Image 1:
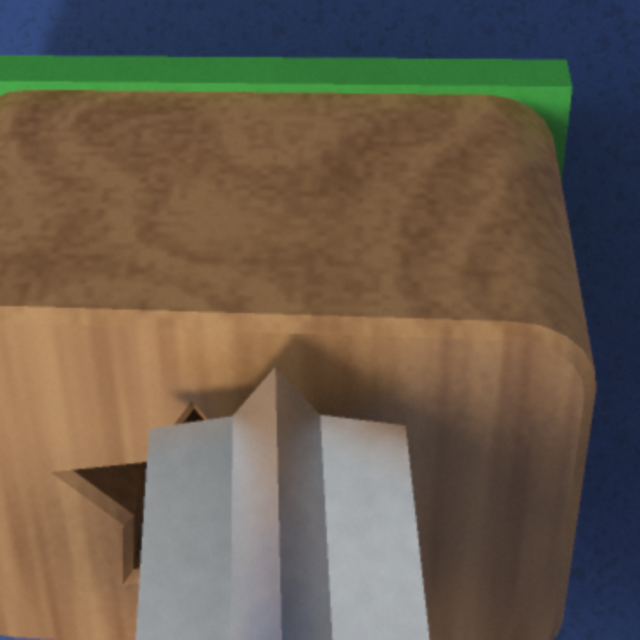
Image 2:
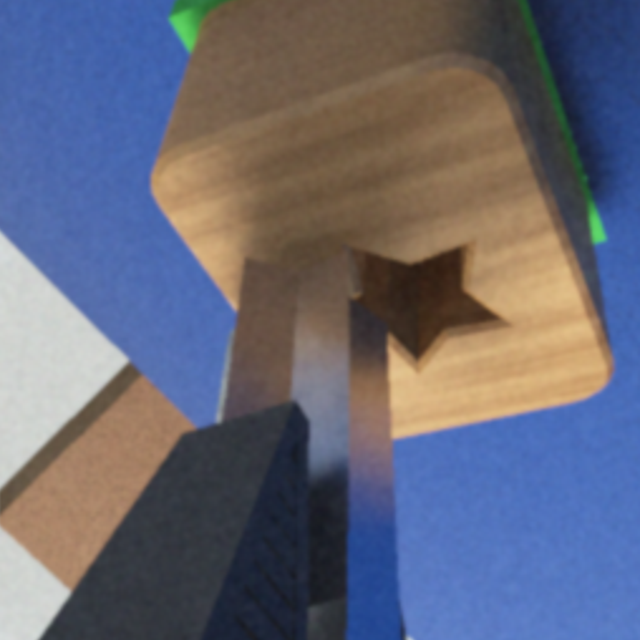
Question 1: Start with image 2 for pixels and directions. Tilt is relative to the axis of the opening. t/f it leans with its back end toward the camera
true

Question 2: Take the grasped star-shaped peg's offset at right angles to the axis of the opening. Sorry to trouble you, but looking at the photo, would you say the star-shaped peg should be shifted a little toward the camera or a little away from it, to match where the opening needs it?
away

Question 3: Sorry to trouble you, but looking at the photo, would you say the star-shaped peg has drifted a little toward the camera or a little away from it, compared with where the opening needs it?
toward

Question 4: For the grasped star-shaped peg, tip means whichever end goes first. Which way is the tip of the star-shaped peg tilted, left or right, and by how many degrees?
Left, 3 degrees

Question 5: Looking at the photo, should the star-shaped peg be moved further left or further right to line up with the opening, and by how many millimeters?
Further right, 15.6 mm

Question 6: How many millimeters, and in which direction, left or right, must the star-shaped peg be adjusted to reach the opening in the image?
15.6 mm, right
